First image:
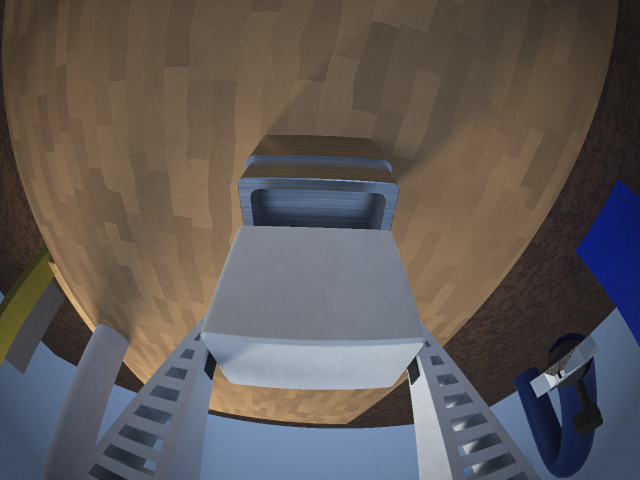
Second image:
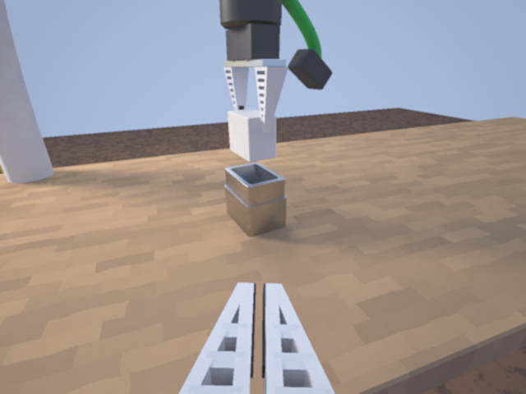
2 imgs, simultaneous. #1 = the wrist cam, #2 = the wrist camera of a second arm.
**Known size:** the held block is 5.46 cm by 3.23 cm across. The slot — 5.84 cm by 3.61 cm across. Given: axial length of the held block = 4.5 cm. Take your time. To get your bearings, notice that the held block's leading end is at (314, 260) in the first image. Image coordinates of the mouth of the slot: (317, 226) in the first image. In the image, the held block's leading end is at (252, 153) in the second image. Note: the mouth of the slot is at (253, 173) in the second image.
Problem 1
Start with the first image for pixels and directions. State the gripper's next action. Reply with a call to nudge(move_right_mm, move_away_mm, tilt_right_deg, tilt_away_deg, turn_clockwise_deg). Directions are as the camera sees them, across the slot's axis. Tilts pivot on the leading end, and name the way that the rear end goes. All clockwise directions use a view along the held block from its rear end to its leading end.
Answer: nudge(1.1, 0.1, 0, 0, 0)
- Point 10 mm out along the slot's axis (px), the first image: (317, 239)
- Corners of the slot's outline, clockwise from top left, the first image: (249, 189), (387, 194), (373, 257), (257, 253)
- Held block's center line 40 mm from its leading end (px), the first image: (312, 356)
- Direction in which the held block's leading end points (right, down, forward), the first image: [0.01, -0.62, 0.78]
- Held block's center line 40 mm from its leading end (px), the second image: (250, 117)
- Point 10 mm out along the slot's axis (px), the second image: (253, 165)
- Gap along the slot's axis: 23 mm
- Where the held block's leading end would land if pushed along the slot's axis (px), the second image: (253, 172)
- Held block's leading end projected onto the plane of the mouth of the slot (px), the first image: (314, 225)
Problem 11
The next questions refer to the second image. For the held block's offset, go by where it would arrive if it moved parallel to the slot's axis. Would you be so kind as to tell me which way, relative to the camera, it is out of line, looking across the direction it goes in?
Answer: Away from the camera
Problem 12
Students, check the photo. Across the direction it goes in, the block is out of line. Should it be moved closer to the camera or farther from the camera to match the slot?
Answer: Closer
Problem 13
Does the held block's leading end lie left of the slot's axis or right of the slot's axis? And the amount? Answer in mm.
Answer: 0 mm
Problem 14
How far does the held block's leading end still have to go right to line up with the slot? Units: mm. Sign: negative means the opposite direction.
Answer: 0
